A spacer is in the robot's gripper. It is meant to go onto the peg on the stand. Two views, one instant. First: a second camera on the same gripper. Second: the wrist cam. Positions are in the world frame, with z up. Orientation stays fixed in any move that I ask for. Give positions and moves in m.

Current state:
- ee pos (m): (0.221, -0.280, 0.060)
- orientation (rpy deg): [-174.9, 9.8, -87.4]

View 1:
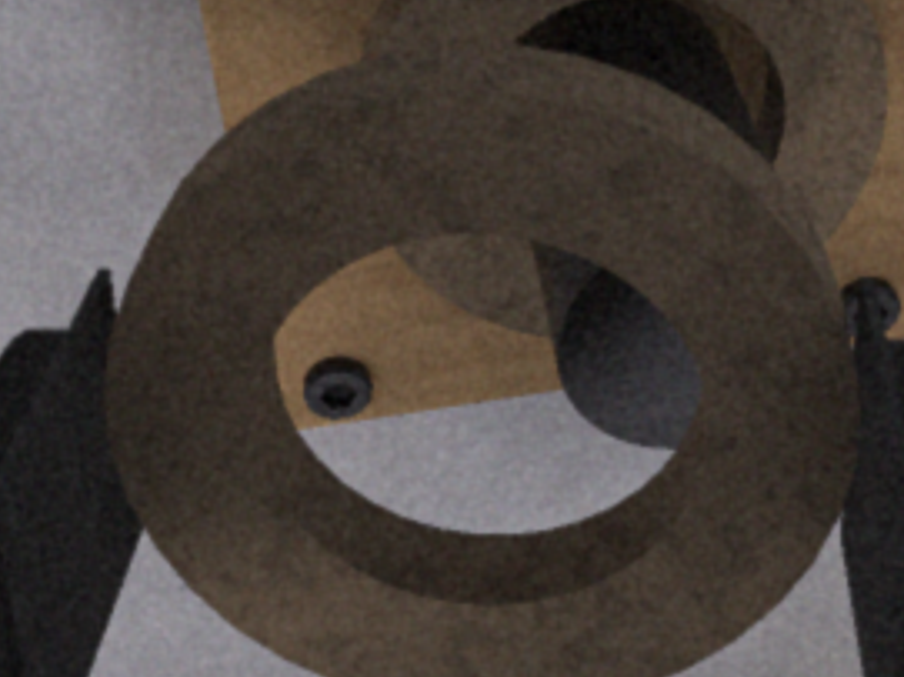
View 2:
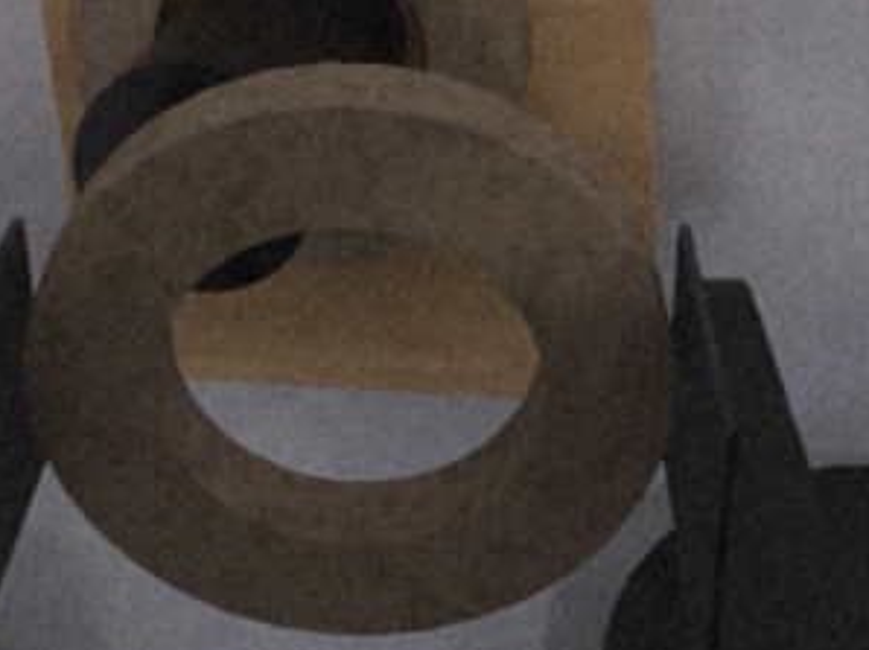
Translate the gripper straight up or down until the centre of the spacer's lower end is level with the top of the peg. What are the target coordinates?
(0.221, -0.280, 0.052)
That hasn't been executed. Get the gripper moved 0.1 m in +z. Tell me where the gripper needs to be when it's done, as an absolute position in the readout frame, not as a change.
(0.221, -0.280, 0.160)
